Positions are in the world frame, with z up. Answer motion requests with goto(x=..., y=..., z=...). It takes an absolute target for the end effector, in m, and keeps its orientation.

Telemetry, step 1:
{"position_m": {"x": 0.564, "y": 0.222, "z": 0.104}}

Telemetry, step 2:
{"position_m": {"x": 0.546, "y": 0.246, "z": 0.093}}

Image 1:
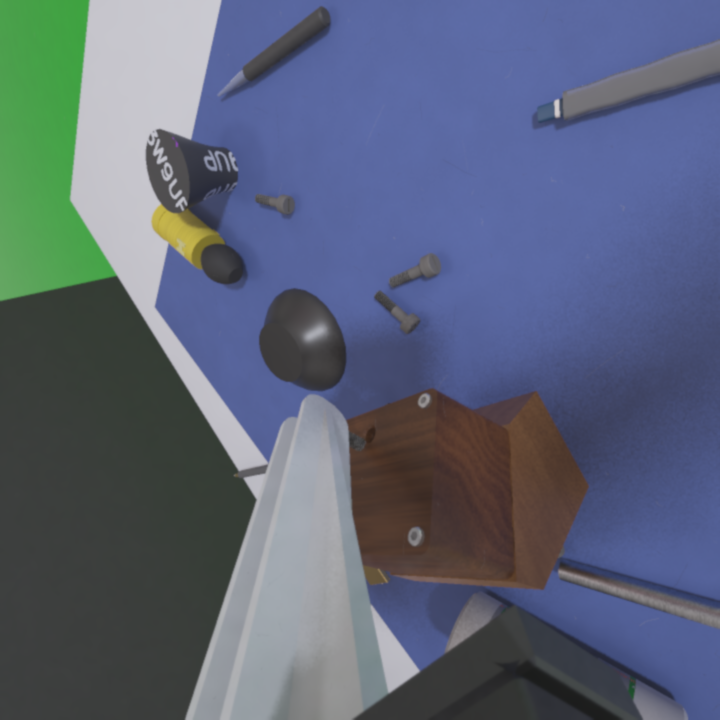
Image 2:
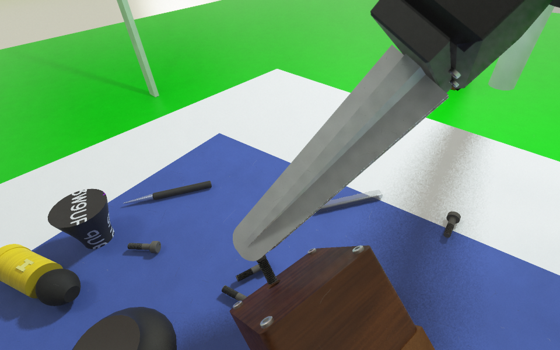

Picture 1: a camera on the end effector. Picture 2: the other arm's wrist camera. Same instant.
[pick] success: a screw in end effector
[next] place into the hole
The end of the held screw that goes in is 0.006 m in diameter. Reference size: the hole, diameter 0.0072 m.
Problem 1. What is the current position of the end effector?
{"x": 0.546, "y": 0.246, "z": 0.093}

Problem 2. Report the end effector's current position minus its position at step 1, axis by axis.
{"x": -0.018, "y": 0.024, "z": -0.011}
